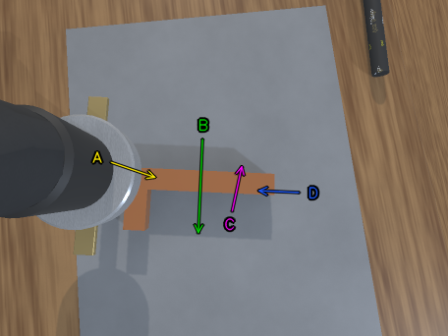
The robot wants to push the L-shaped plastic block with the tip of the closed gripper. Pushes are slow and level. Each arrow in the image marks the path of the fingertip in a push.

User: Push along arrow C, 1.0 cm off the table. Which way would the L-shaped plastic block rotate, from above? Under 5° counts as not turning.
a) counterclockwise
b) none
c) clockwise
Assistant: a
